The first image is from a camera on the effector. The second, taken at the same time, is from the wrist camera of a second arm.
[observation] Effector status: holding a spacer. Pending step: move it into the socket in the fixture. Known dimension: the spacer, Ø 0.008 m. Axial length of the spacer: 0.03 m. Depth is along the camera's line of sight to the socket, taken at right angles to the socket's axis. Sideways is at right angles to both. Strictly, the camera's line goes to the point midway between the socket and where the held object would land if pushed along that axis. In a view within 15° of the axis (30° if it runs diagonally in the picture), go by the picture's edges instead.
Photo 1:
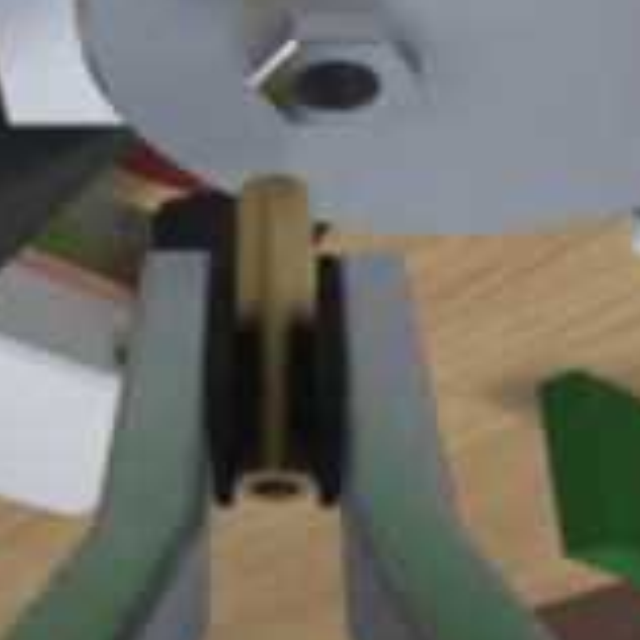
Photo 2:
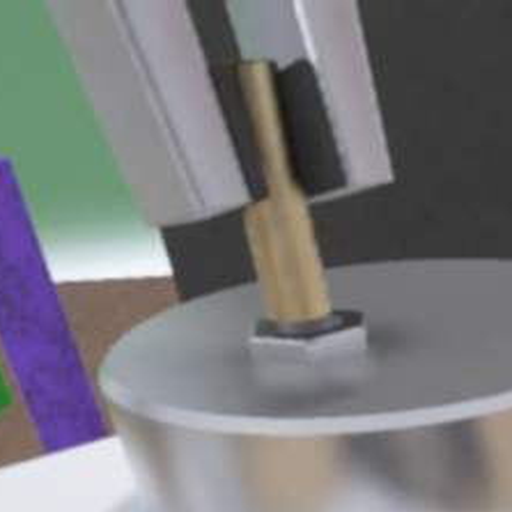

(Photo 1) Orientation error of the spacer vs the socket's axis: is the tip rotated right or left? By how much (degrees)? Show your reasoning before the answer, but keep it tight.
Tip at (274, 193)
20 mm back along its center line: (275, 379)
If it were straight, that would be at (276, 381)
The difference has a component of 0.6 px left
At about 10.17 px/mm, that's 0.6 / 10.17 = 0.1 mm
Its back end leans asin(0.1 / 20) = 0° that way
Final answer: 0 degrees
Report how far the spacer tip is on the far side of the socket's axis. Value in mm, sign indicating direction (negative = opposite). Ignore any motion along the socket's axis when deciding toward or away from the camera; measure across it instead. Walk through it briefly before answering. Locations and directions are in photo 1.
Photo 1: tip at (274, 193), socket at (336, 86)
Photo 2: tip at (300, 313), socket at (307, 323)
Let g be the gap along the axis, d the offset away from photo 1's camera, and s the offset to the right in photo 1
s ≈ -7.0 mm
In photo 1 it looks 11.2 mm out along the axis: 0.84 g + 0.55 d + 0.02 s = 11.2
In photo 2 it looks 1.4 mm out along the axis: 0.96 g - 0.24 d + 0.12 s = 1.4
Solving: g = 5.4 mm, d = 12.3 mm
Final answer: +12.3
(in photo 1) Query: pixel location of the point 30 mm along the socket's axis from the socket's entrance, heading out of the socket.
(350, 377)
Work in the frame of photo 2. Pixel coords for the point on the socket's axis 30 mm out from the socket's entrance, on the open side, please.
(259, 101)
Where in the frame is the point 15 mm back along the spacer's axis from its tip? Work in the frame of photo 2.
(272, 194)
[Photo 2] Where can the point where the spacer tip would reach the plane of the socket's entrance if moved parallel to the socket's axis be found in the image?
(308, 352)
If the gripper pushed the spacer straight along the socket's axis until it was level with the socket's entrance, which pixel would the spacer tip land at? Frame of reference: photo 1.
(274, 149)
